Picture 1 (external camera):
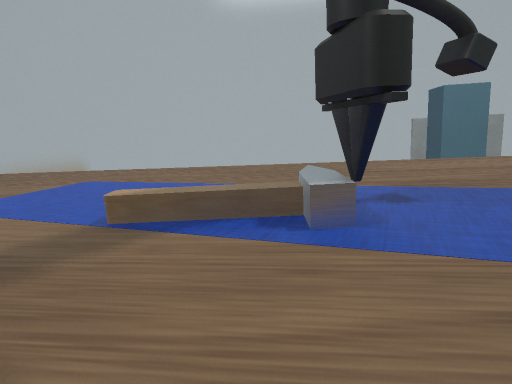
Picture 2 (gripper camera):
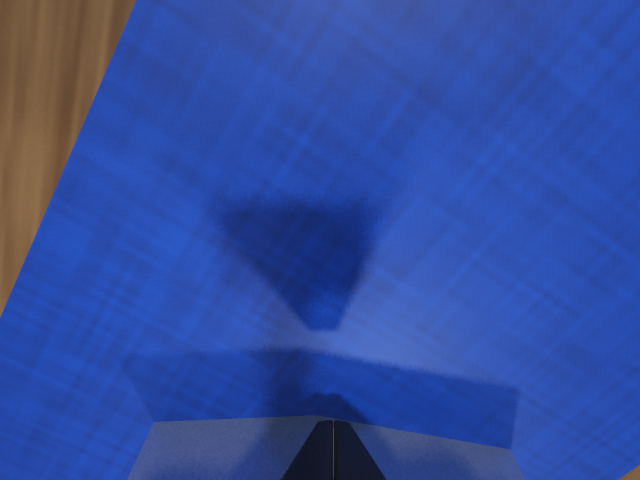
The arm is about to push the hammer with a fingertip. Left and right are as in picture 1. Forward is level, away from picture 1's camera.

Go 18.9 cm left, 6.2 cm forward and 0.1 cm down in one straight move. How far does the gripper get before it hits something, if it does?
About 1.6 cm
